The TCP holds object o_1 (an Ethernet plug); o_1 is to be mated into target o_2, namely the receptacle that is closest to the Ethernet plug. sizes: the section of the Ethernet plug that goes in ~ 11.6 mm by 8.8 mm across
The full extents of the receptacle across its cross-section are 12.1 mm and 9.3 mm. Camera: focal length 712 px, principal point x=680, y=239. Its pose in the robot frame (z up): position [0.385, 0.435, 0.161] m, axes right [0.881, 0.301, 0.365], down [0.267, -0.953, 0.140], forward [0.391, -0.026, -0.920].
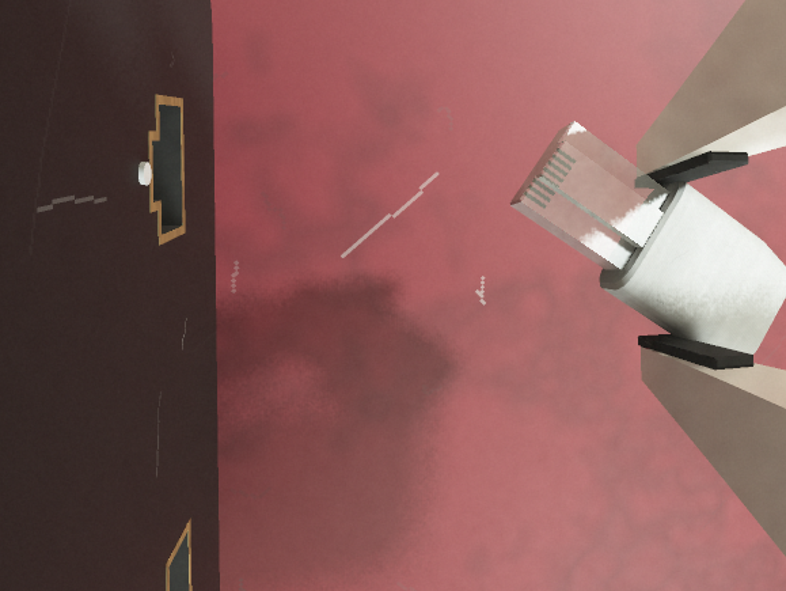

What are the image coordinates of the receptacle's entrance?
x=171, y=168
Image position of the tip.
x=540, y=163
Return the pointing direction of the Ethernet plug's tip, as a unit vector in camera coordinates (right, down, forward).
[-0.77, -0.55, -0.33]
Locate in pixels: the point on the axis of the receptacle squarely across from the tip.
x=544, y=185
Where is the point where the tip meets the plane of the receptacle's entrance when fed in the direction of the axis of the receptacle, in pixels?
x=180, y=142
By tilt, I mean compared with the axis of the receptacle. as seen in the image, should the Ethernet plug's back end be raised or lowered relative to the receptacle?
it should be raised.
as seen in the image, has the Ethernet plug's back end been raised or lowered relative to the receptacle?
it's been lowered.
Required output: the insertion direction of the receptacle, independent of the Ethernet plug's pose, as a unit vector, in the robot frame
[-0.97, -0.25, 0.00]
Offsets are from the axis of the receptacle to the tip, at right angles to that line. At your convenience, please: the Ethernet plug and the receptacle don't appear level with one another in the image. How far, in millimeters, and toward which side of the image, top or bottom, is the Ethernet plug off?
Toward the top, 2.6 mm
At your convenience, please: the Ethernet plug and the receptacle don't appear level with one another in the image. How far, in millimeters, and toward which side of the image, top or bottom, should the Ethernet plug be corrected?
Toward the bottom, 2.6 mm
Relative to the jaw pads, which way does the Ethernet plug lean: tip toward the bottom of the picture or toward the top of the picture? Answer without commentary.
Up
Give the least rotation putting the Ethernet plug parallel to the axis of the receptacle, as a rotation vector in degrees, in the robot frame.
[-1, 3, 32]
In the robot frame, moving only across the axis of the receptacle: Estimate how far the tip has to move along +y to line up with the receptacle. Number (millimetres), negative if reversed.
-2.4
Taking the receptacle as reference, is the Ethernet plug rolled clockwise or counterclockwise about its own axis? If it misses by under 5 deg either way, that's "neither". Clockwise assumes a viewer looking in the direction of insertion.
Clockwise
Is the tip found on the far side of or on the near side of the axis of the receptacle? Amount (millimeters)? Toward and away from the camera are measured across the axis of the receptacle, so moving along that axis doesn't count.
3.2 mm to the far side
